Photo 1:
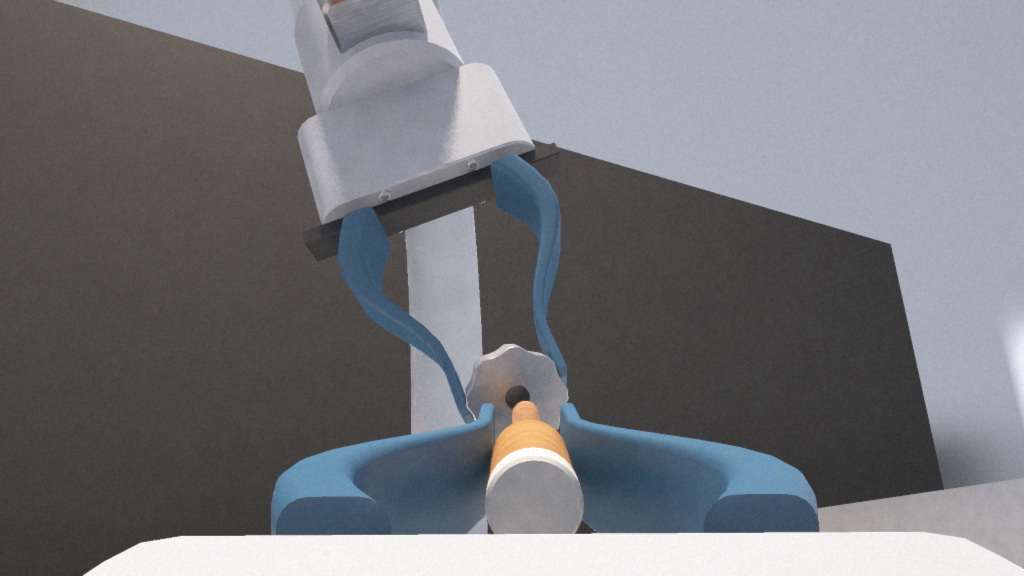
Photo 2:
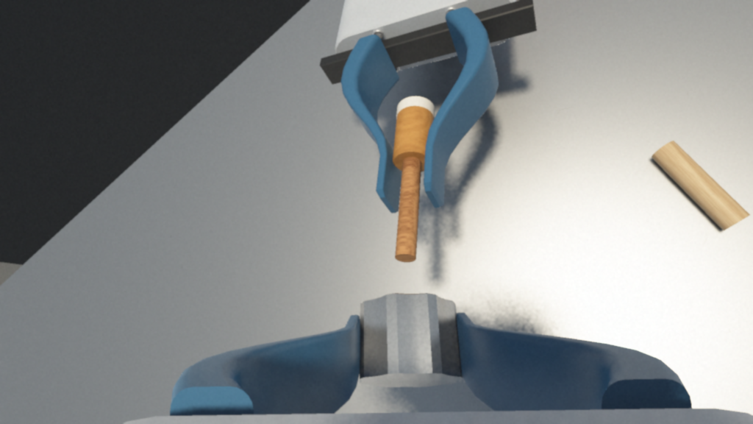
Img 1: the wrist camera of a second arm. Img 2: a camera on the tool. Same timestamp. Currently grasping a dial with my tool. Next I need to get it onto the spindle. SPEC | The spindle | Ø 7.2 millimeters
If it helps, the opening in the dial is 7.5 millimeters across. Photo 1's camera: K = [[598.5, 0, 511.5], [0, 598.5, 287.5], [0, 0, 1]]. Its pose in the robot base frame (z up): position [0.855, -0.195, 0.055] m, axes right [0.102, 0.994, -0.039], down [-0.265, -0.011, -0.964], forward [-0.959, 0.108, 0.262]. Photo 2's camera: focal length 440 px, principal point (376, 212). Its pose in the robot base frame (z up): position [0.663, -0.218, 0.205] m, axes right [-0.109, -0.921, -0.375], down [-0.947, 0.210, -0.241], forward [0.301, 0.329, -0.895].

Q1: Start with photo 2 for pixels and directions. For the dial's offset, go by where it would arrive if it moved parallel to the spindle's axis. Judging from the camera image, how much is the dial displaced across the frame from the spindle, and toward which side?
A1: 1.4 mm toward the right

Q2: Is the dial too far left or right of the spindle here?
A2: right

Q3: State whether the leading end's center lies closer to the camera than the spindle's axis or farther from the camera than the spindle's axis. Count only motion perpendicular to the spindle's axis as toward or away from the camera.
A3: Closer

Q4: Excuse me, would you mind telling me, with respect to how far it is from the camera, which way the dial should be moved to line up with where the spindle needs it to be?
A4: Farther from the camera

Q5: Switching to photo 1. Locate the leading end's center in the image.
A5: (517, 398)

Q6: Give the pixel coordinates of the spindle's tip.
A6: (525, 414)

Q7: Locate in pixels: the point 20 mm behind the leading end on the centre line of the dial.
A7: (511, 390)

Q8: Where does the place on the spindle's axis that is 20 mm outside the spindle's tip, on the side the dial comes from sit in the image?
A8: (524, 400)

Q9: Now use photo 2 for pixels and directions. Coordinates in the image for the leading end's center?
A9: (406, 307)

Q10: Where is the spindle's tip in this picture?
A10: (405, 258)

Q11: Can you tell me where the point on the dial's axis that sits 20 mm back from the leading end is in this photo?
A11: (409, 374)

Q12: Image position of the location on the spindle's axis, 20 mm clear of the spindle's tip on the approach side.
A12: (401, 316)

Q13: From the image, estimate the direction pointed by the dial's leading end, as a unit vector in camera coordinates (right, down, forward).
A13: [-0.01, -0.88, 0.47]

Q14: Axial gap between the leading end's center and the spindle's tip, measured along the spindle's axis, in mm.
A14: 17.5 mm

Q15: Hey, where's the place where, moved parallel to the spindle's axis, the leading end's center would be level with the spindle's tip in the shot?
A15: (409, 256)

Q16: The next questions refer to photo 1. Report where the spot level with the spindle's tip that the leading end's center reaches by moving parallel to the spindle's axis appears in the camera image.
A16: (518, 410)
